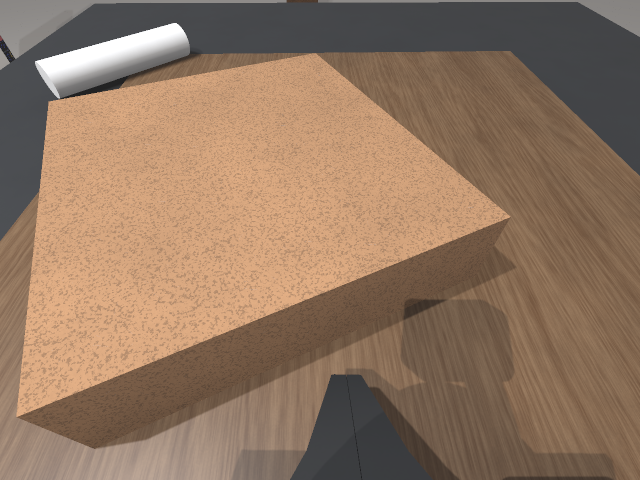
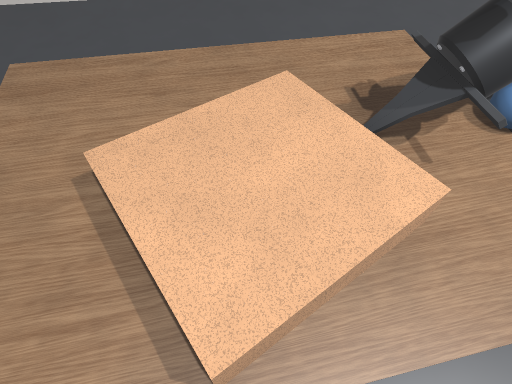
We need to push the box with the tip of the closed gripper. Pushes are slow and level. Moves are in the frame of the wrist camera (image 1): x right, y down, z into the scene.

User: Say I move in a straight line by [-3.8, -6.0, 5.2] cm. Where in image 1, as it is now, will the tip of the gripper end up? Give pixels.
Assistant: [268, 229]

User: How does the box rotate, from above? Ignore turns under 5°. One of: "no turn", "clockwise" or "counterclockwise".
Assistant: no turn

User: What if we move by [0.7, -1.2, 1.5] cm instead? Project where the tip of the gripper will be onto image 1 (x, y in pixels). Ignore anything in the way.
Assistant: [359, 337]

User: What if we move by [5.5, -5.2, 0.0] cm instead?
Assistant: [487, 244]
